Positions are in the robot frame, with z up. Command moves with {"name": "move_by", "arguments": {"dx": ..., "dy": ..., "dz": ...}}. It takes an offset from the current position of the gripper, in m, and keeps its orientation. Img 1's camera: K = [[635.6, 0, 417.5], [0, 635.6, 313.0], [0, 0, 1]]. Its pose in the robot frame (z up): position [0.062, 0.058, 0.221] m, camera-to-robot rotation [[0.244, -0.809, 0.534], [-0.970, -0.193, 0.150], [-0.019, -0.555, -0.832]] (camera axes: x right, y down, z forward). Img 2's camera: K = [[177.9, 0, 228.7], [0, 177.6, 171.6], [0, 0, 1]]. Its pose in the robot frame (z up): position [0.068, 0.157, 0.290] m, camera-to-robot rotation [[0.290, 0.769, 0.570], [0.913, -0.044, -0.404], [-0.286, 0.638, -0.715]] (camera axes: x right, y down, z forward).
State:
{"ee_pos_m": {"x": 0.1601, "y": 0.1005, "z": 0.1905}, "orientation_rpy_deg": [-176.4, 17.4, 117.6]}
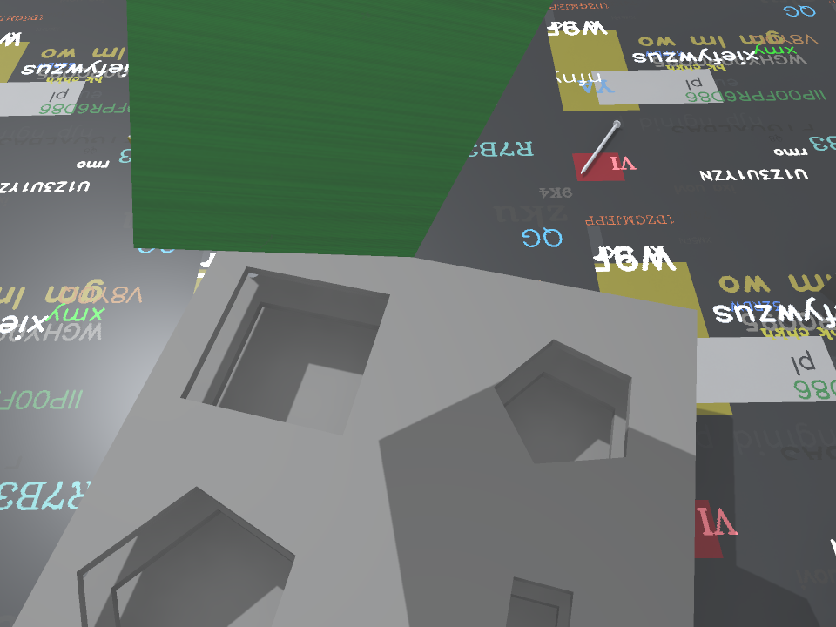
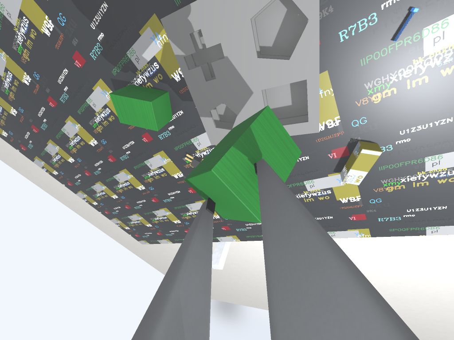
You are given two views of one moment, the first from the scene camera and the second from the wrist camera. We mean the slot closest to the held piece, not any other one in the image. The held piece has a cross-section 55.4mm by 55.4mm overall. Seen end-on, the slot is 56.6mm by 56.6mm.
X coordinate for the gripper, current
0.1601 m
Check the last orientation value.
[-176.4, 17.4, 117.6]
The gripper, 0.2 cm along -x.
{"name": "move_by", "arguments": {"dx": -0.0020, "dy": 0.0000, "dz": 0.0000}}
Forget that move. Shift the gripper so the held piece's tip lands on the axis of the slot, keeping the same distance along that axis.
{"name": "move_by", "arguments": {"dx": 0.0033, "dy": 0.0151, "dz": 0.0000}}
